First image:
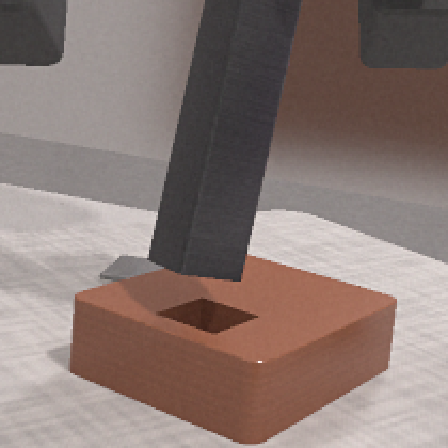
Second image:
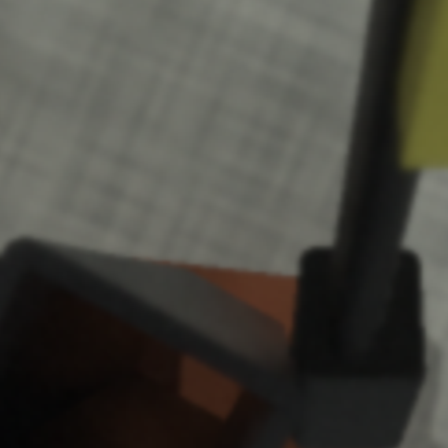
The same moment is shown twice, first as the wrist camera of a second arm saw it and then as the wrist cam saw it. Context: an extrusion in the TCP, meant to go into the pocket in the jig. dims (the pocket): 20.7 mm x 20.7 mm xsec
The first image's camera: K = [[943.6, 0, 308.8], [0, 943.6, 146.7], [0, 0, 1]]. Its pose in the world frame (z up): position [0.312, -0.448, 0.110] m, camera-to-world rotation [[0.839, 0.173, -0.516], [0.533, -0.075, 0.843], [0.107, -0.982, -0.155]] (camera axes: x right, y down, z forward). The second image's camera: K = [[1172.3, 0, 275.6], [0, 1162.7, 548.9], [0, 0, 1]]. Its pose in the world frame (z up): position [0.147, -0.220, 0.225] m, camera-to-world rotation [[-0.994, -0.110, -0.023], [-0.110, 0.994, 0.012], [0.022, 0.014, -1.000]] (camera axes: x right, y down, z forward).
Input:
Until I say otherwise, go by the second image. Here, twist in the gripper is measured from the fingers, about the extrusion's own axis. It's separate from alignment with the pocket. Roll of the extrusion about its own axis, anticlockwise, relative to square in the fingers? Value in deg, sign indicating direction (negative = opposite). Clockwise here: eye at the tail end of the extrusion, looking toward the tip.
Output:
-29
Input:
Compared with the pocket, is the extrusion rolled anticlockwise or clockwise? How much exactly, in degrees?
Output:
23 degrees clockwise
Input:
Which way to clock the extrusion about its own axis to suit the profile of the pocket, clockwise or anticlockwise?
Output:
anticlockwise
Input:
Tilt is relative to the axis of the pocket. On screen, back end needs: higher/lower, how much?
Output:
Higher, 12°
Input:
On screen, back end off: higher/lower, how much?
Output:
Lower, 12°
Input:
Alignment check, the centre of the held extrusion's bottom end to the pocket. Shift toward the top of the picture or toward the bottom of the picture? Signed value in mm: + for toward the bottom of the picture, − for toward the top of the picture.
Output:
0.9
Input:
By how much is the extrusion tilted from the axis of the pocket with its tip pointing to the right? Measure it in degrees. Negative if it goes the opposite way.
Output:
1
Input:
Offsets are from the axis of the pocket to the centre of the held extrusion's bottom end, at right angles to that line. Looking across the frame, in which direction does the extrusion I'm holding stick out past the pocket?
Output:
To the right.
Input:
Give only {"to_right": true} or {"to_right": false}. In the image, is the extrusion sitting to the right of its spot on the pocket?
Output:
{"to_right": true}
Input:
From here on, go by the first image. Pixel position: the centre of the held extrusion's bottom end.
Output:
(193, 270)
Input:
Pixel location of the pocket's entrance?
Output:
(207, 315)
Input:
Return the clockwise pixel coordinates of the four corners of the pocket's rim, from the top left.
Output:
(154, 313), (202, 297), (260, 316), (214, 334)
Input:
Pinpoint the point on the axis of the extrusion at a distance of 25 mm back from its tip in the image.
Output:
(213, 181)
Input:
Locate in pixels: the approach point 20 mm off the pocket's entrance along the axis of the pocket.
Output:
(214, 244)
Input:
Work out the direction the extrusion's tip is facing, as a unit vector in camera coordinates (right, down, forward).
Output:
[-0.21, 0.98, -0.03]
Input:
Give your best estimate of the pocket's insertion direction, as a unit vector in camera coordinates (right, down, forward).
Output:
[-0.11, 0.98, 0.15]
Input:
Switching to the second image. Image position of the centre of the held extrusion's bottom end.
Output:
(204, 350)
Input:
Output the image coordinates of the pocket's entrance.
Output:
(177, 365)
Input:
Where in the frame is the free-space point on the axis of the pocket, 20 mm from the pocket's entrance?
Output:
(169, 347)
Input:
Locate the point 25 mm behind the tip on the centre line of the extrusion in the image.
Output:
(194, 359)
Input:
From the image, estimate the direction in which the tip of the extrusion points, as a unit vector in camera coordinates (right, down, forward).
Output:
[0.00, -0.22, 0.98]
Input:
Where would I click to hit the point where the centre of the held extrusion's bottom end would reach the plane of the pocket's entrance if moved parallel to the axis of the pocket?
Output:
(207, 360)
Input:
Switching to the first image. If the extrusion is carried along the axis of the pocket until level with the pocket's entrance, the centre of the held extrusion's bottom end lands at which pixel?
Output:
(190, 311)
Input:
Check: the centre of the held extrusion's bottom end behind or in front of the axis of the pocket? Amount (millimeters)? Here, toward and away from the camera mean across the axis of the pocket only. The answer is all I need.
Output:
1.9 mm behind
